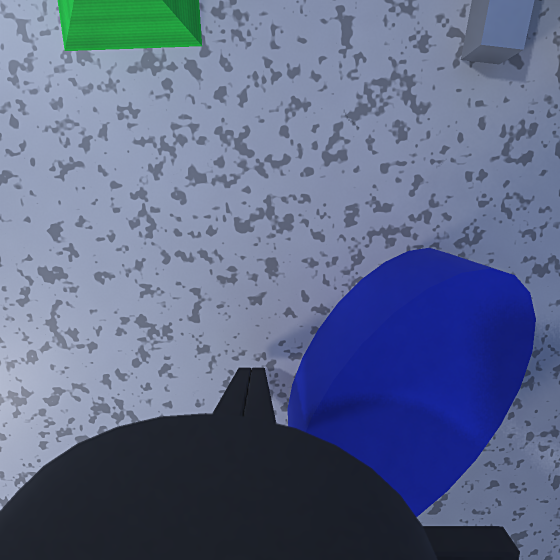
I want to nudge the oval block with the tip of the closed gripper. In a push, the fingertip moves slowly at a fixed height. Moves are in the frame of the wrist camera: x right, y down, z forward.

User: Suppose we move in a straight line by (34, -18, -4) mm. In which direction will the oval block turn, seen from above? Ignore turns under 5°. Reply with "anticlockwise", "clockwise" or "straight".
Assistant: clockwise

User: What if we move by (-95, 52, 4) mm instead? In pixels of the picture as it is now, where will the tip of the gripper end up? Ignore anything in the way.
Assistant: (14, 500)

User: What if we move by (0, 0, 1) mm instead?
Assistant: (252, 371)

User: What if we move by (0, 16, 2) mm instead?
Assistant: (252, 411)
